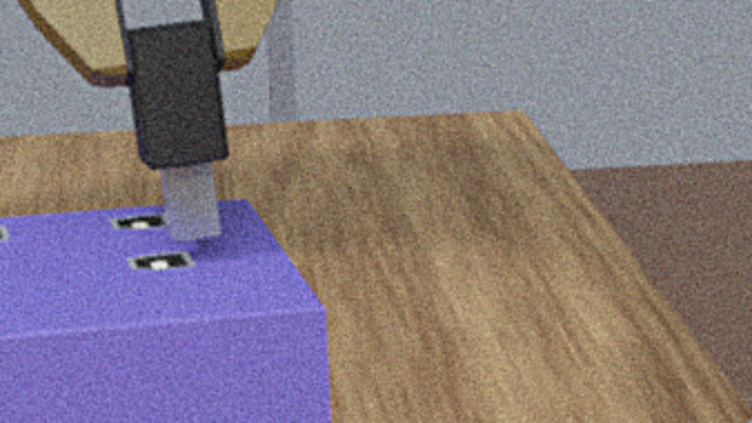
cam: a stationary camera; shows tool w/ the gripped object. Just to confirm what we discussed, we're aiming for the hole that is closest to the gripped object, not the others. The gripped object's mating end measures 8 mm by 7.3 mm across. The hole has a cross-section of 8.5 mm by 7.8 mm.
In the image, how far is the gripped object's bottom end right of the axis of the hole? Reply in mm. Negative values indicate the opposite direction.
5.6
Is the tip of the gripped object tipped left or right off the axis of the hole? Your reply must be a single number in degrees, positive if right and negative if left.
4
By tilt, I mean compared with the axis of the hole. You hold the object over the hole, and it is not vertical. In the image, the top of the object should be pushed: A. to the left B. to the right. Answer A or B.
B
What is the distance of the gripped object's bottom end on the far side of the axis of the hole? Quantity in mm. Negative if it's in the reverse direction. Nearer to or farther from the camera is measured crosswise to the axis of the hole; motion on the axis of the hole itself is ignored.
0.5
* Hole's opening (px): (160, 261)
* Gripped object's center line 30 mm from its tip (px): (168, 42)
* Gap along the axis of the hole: 3.8 mm
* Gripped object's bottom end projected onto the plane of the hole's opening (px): (195, 259)
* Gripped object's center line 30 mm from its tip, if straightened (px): (181, 42)
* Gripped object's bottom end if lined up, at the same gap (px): (158, 238)
